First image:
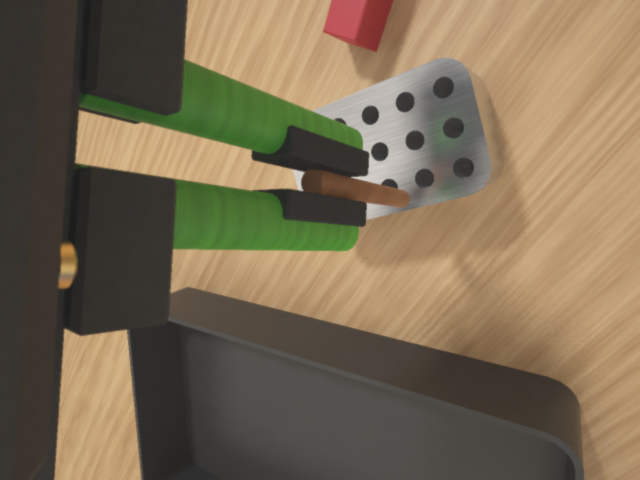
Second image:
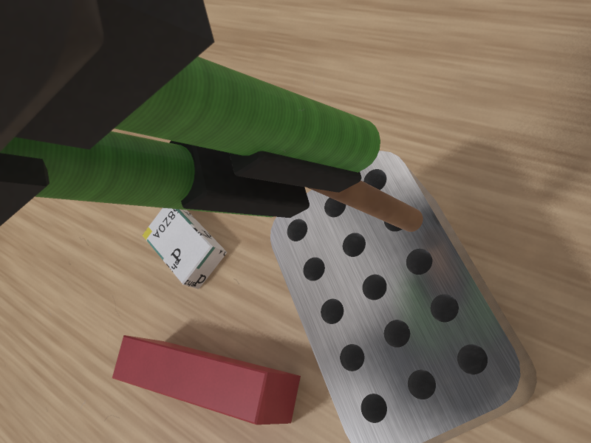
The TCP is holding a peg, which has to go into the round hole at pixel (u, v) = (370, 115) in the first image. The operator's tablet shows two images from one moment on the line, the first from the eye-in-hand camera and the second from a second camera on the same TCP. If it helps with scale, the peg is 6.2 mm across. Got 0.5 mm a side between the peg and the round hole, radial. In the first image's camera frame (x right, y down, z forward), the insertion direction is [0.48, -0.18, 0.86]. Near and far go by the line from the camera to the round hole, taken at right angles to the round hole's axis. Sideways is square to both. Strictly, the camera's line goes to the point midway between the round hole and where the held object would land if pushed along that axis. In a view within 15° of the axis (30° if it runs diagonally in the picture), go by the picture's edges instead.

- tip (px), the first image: (401, 198)
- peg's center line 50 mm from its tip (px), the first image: (332, 185)
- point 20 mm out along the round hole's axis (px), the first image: (346, 111)
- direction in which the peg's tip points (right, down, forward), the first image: [0.49, 0.00, 0.87]
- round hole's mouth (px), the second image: (332, 311)
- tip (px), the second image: (412, 220)
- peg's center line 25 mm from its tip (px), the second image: (360, 195)
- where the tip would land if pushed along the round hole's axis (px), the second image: (422, 230)
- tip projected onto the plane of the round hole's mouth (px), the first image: (410, 195)

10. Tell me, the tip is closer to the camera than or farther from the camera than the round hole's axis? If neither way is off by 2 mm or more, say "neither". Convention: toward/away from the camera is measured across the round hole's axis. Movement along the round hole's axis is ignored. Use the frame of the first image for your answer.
closer

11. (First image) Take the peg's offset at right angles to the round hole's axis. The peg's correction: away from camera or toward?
Away from the camera.
